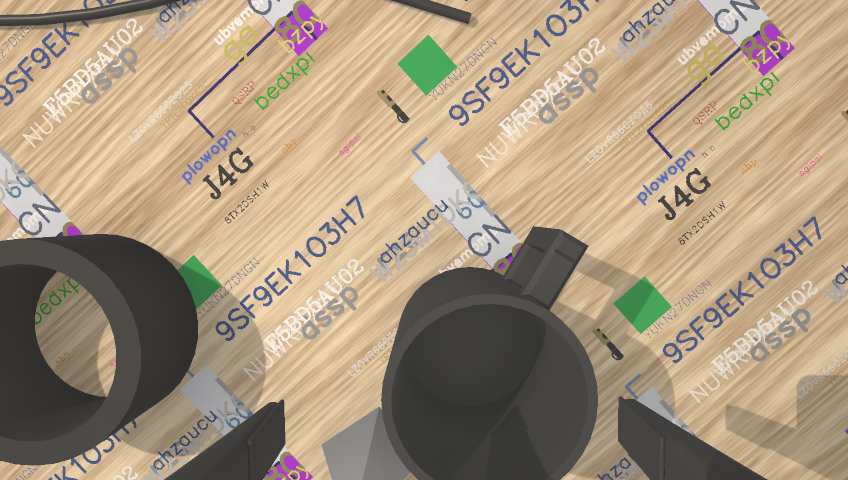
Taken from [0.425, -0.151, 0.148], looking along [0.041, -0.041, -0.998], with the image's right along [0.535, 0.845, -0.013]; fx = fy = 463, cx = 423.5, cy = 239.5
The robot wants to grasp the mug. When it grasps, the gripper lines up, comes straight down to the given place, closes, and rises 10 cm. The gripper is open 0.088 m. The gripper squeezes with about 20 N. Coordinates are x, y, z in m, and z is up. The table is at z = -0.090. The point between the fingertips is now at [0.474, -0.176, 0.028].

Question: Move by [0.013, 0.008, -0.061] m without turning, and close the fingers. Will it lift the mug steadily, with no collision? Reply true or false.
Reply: true
